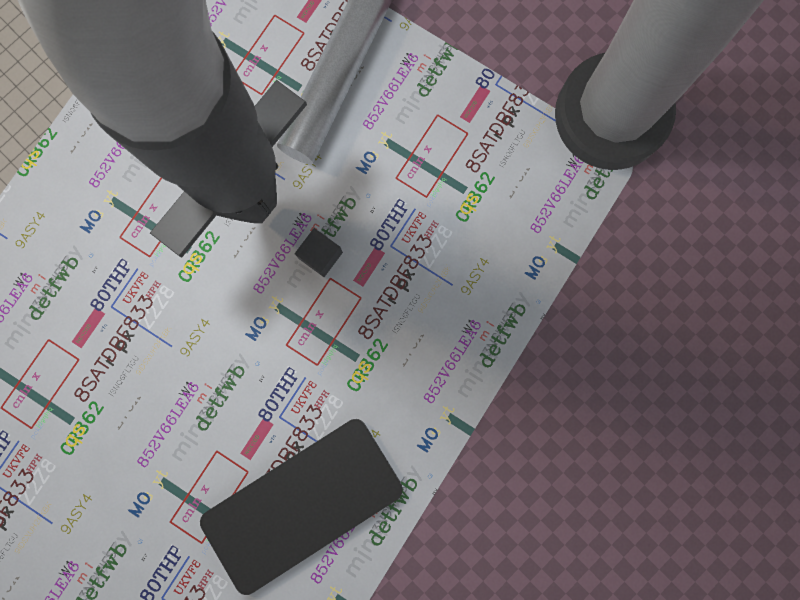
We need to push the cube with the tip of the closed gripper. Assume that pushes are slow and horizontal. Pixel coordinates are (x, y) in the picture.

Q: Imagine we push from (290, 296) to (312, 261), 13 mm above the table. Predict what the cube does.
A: It slides along with almost no turn.
